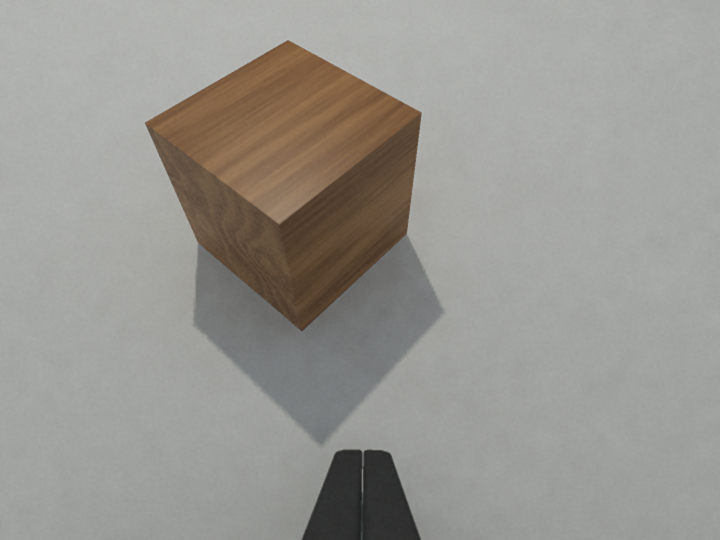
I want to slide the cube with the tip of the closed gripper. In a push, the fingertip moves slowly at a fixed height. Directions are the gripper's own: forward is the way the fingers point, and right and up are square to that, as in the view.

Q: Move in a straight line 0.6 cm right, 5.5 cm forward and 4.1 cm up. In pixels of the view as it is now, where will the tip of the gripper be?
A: (386, 207)

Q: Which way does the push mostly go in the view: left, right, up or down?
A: up

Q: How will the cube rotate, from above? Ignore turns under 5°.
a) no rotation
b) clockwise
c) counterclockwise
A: c
